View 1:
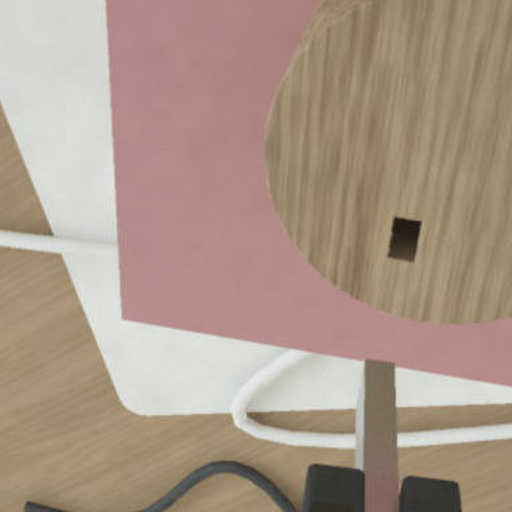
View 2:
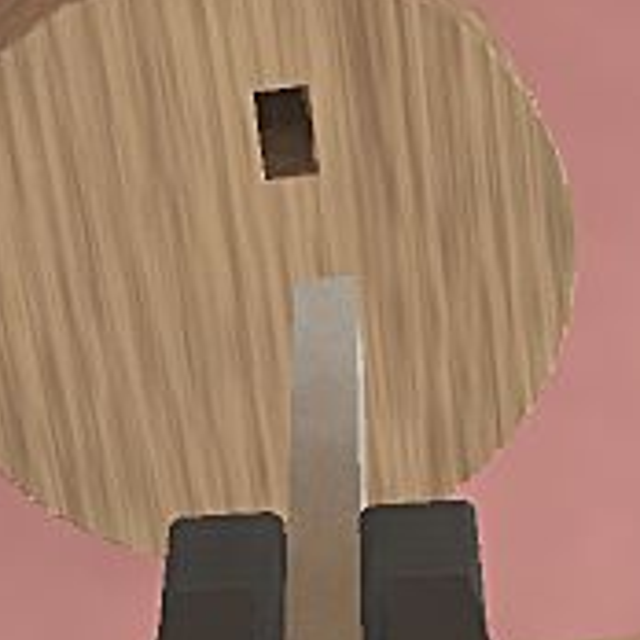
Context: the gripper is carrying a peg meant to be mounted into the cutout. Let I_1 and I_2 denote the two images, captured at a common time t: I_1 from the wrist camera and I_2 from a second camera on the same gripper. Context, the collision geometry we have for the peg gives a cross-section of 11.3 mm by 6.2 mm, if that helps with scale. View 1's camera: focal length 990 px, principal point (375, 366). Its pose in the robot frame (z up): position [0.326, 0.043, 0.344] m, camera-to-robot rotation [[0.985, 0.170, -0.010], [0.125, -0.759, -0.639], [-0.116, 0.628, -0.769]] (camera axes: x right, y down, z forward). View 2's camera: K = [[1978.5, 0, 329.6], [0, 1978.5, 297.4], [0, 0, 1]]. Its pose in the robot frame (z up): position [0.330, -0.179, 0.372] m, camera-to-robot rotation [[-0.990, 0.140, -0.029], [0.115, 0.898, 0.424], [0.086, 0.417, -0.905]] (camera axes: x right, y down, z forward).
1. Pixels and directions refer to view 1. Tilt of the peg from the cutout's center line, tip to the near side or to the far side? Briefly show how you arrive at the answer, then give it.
Tip at (375, 383)
30 mm back along its center line: (375, 475)
If it were straight, that would be at (356, 488)
The difference has a component of 14.8 px to the near side
At about 3.83 px/mm, that's 14.8 / 3.83 = 3.9 mm
Its rear end leans asin(3.9 / 30) = 7° that way, so its tip points to the far side
Answer: Far side
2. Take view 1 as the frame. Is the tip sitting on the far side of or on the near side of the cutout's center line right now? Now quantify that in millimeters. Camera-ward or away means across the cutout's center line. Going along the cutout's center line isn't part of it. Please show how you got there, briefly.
View 1: tip at (375, 383), cutout at (404, 240)
View 2: tip at (329, 324), cutout at (286, 133)
Let g be the gap along the axis, d the offset away from view 1's camera, and s the offset to the right in view 1
s ≈ -0.7 mm
In view 1 it looks 29.8 mm out along the axis: 0.53 g + 0.85 d = 29.8
In view 2 it looks 20.0 mm out along the axis: 0.35 g - 0.94 d - 0.06 s = 20.0
Solving: g = 56.5 mm, d = -0.2 mm
Answer: 0.2 mm to the near side
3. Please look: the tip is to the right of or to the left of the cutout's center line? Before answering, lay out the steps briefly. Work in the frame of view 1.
Tip at (375, 383), cutout at (404, 240)
Gap along the axis ≈ 56.5 mm
Pushed straight in, it lands at (401, 238)
Its miss has a component of 2.9 px left
Scale that way ≈ 4.0 px/mm
Offset = 2.9 / 4.0 = 0.7 mm
Answer: Left
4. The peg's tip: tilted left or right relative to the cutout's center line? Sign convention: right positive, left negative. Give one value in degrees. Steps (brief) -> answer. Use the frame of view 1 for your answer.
Tip at (375, 383)
30 mm back along its center line: (375, 475)
If it were straight, that would be at (356, 488)
The difference has a component of 16.4 px right
At about 5.51 px/mm, that's 16.4 / 5.51 = 3.0 mm
Its rear end leans asin(3.0 / 30) = 6° that way, so its tip points left
Answer: -6
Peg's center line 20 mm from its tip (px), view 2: (329, 441)
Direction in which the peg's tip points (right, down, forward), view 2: [0.00, -0.54, 0.84]
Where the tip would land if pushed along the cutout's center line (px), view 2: (292, 135)
